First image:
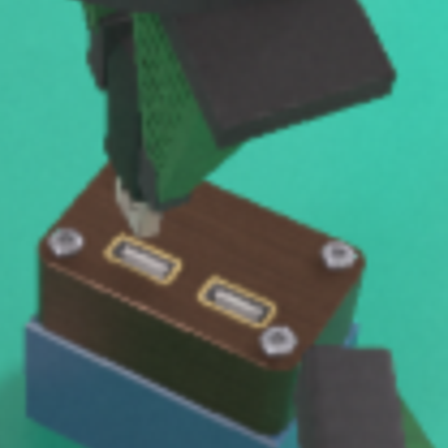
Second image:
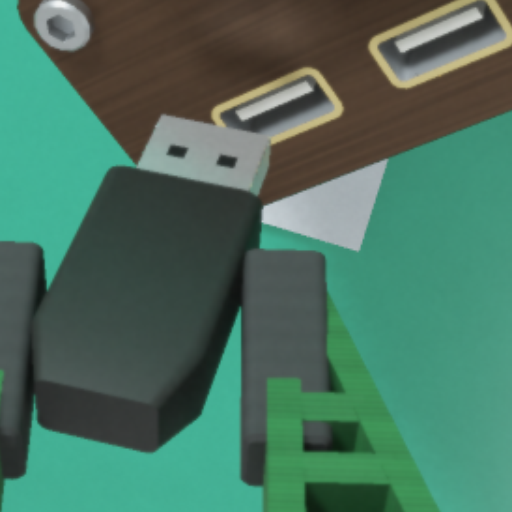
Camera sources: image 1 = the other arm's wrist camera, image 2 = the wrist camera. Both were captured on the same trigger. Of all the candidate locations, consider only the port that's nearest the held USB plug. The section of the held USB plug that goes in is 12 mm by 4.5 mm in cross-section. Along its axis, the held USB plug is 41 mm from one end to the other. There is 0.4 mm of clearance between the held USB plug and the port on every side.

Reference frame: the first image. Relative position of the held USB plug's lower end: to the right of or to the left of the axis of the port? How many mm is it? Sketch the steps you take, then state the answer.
Tip at (137, 215), port at (143, 259)
Gap along the axis ≈ 7.3 mm
Pushed straight in, it lands at (135, 241)
Its miss has a component of 9.0 px to the left
Scale that way ≈ 5.11 px/mm
Offset = 9.0 / 5.11 = 1.8 mm
Answer: 1.8 mm left
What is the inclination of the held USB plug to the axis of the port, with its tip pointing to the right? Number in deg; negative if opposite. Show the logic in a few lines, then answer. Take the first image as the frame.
Tip at (137, 215)
10 mm back along its center line: (139, 178)
If it were straight, that would be at (139, 178)
The difference has a component of 0.0 px to the right
At about 5.31 px/mm, that's 0.0 / 5.31 = 0.0 mm
Its tail end leans asin(0.0 / 10) = 0° that way
Answer: 0
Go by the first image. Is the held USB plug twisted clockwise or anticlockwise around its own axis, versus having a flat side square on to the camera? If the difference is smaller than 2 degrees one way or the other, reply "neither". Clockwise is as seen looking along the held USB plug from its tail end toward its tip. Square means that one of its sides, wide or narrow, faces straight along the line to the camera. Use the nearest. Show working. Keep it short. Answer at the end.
Across its tip, its midline runs from (126, 218) to (148, 212)
Square to the camera, that would run from (125, 214) to (148, 216)
So it's rolled about 24° anticlockwise
Answer: Anticlockwise
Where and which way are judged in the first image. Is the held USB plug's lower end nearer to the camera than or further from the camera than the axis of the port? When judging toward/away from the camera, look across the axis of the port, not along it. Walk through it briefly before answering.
The first image: tip at (137, 215), port at (143, 259)
The second image: tip at (215, 140), port at (276, 111)
Let g be the gap along the axis, d the offset away from the first image's camera, and s the offset to the right in the first image
s ≈ -1.8 mm
In the first image it looks 8.4 mm out along the axis: 0.67 g + 0.74 d = 8.4
In the second image it looks -4.9 mm across the axis (right is positive): -0.98 d + 0.2 s = -4.9
Solving: g = 7.4 mm, d = 4.6 mm
Answer: Further
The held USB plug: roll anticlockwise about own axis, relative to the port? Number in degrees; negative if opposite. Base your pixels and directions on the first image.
-38
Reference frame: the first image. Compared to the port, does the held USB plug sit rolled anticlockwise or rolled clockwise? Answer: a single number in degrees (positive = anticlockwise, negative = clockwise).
-38
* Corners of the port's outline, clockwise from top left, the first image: (121, 237), (178, 263), (164, 281), (108, 254)
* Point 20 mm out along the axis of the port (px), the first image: (148, 187)
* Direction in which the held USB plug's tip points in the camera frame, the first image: [-0.01, 0.61, 0.79]
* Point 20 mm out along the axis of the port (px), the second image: (230, 228)
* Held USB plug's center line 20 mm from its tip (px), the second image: (162, 263)
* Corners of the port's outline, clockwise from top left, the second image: (216, 113), (311, 72), (337, 109), (243, 148)
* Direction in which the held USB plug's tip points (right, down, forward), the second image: [0.25, -0.67, 0.70]
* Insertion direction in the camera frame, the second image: [0.25, -0.67, 0.70]
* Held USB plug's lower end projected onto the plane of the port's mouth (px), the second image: (232, 100)
